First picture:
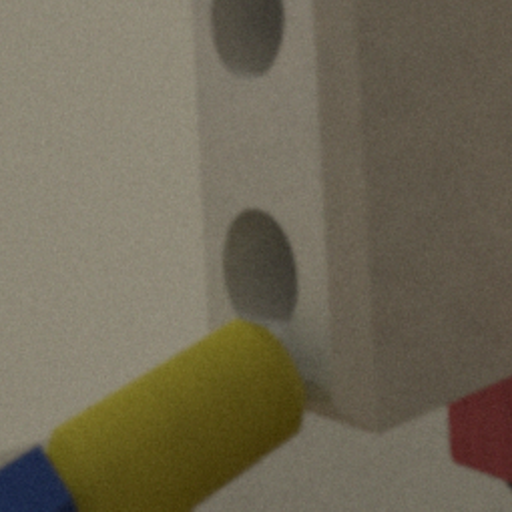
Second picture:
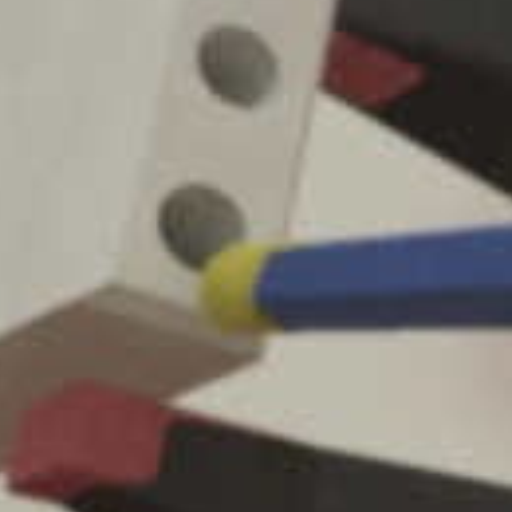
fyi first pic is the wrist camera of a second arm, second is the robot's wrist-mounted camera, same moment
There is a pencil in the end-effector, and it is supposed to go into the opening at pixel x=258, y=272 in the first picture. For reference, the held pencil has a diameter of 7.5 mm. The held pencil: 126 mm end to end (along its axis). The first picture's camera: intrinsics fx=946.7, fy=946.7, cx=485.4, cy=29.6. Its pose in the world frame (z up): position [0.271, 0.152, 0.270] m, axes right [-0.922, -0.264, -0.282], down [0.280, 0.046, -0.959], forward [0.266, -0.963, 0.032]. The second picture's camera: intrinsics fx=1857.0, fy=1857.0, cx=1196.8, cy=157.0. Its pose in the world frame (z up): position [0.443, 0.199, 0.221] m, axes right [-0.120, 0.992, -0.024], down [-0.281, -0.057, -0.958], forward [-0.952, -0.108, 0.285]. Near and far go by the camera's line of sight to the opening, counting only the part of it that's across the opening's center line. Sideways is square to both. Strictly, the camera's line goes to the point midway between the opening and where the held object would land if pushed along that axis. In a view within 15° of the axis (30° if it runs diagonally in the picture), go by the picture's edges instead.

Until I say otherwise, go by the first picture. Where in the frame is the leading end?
x=279, y=366
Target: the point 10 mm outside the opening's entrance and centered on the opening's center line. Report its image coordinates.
x=104, y=309
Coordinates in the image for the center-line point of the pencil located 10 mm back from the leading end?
x=116, y=474
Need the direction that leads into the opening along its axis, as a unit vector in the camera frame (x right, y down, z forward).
[0.66, -0.01, 0.75]
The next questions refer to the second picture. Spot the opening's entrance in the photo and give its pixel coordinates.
x=203, y=228
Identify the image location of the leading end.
x=243, y=289
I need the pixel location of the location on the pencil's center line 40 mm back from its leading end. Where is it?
x=449, y=278
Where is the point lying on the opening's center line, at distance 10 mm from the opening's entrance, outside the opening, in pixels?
x=277, y=191
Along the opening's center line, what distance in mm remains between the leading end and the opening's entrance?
1 mm
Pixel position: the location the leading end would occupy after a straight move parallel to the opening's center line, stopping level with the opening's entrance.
x=233, y=294
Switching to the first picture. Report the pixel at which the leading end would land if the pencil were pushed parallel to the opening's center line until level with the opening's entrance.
x=299, y=359
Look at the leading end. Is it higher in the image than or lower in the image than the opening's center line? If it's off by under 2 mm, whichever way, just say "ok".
lower
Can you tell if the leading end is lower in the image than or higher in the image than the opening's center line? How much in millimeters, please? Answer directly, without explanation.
lower, 6 mm
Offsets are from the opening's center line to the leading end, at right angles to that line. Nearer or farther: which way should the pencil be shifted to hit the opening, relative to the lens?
Farther
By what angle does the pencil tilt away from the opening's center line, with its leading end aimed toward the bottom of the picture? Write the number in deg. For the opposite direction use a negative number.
-15
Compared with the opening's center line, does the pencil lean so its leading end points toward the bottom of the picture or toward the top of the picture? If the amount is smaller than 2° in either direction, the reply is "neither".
up
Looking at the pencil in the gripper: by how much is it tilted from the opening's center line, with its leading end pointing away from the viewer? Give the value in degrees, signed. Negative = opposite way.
-15
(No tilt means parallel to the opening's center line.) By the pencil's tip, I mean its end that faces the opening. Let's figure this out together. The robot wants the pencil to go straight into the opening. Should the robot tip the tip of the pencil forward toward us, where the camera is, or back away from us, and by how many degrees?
Back away from us, 15 degrees.
